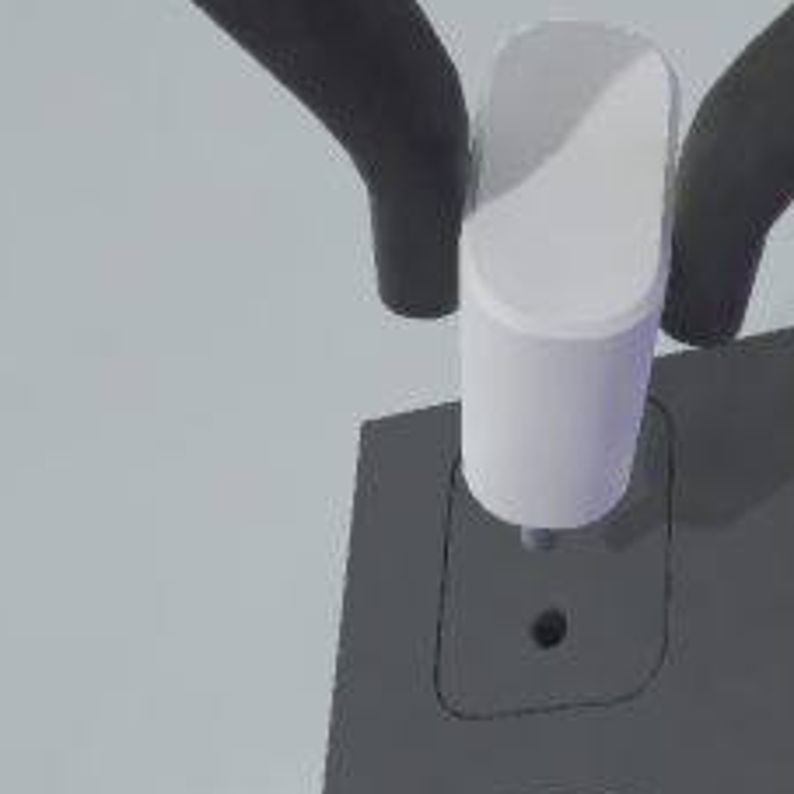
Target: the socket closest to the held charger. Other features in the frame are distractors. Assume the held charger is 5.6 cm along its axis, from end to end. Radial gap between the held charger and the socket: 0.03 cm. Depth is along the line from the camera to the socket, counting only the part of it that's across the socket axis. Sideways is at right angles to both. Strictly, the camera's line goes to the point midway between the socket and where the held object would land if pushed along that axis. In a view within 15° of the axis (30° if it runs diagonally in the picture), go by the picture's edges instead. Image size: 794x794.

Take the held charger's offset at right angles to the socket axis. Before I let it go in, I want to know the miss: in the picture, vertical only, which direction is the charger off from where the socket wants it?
Up
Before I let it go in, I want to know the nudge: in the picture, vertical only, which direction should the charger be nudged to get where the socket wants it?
Down
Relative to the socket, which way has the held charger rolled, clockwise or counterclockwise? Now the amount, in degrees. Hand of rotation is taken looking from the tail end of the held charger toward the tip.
1.4° clockwise
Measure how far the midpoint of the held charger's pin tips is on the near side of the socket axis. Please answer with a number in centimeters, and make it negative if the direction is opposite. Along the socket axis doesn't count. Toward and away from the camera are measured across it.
0.2
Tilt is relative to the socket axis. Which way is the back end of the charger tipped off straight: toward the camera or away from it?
The back end is tipped toward the camera.
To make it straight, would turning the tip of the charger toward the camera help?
Yes
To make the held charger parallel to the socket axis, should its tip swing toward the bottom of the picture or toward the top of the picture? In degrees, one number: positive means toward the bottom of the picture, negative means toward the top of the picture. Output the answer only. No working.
-21.1
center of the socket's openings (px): (552, 555)
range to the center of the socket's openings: 20.6 cm
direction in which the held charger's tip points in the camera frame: [-0.07, 0.38, 0.92]
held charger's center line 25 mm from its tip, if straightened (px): (426, 364)
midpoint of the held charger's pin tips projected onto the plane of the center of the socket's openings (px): (605, 510)
